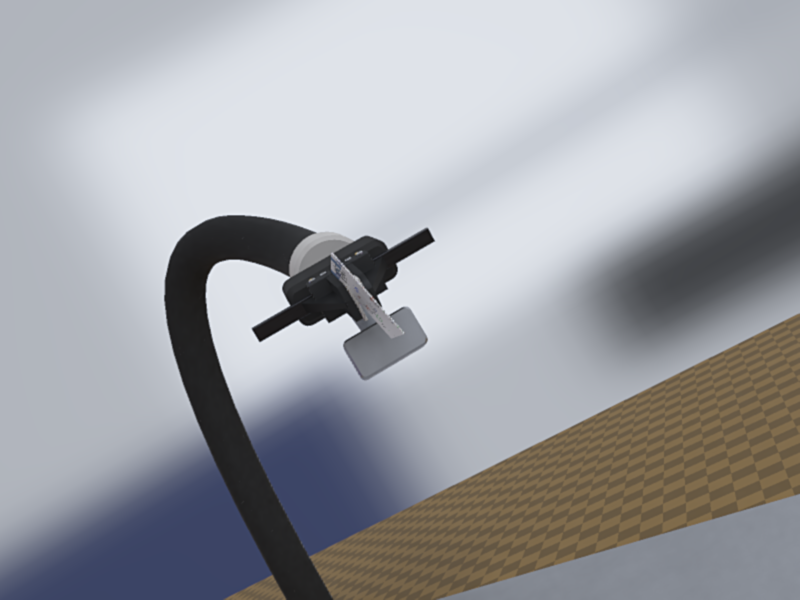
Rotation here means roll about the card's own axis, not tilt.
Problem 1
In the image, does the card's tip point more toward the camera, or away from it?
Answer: Toward
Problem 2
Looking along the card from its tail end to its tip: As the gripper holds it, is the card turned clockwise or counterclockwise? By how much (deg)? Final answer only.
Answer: Clockwise, 12 deg
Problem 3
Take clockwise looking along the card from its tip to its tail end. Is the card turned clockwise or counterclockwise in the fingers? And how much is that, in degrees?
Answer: Counterclockwise, 12 deg
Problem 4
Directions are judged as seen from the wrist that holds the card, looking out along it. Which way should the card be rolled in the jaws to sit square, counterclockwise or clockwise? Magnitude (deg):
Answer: Counterclockwise, 12 deg
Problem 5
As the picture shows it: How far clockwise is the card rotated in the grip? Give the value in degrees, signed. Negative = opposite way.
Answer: -12
